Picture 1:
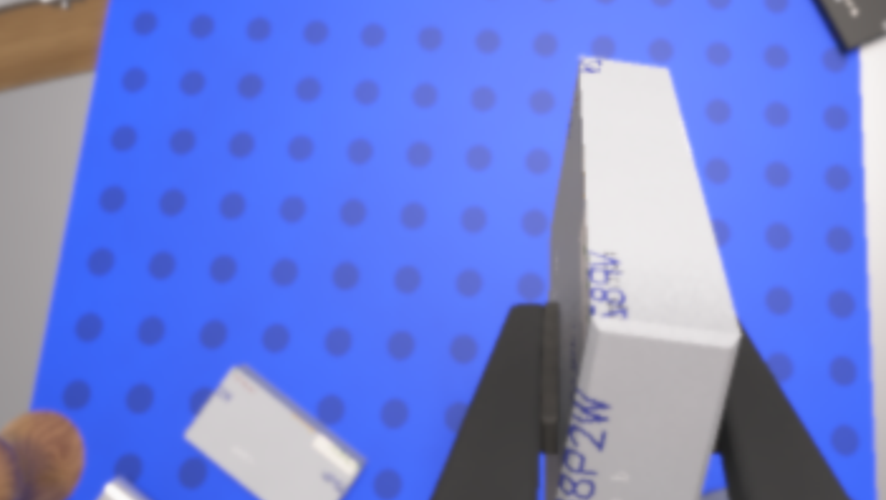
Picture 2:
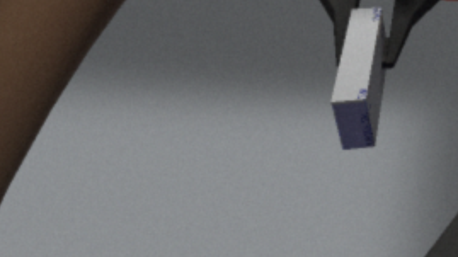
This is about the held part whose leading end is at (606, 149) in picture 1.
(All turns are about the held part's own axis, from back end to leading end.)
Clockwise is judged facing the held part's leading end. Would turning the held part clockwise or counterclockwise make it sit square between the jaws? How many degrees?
Clockwise, 9°
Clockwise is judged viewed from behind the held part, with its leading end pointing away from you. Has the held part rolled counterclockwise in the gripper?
No
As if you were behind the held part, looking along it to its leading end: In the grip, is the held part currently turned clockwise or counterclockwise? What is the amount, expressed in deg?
Clockwise, 9°
